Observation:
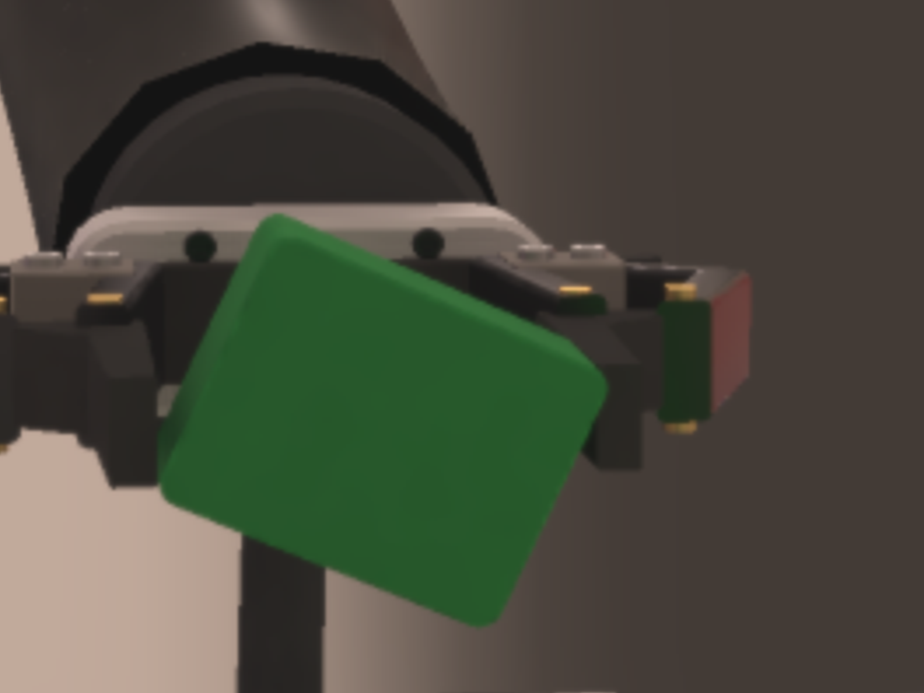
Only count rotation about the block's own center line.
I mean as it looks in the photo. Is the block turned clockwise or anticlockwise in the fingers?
Clockwise
